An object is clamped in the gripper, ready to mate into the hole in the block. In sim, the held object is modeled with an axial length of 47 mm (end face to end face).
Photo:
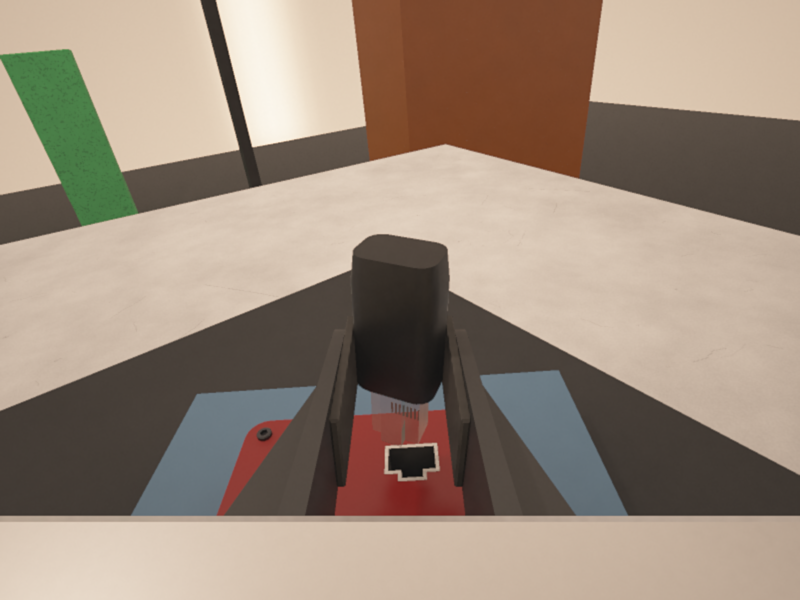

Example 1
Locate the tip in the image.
[400, 427]

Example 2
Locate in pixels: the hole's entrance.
[411, 458]

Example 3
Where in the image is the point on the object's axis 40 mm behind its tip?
[400, 281]

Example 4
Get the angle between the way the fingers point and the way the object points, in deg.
90.0°

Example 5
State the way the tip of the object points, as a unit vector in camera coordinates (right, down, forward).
[0.00, 0.85, 0.52]

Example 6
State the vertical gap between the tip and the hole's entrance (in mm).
12 mm

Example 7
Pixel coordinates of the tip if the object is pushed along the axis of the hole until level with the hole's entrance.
[403, 460]

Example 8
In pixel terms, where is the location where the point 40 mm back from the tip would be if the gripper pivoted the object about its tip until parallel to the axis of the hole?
[383, 282]

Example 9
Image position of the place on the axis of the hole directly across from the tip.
[408, 425]

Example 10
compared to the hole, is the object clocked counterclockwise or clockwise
clockwise

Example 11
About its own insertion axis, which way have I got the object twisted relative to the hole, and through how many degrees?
Clockwise, through 22.8 degrees.

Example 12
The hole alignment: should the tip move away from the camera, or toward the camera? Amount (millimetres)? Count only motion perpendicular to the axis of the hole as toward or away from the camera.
0 mm

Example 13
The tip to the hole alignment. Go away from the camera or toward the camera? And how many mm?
0 mm

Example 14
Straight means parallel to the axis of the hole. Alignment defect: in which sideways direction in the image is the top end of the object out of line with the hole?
Right

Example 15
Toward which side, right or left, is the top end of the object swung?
right
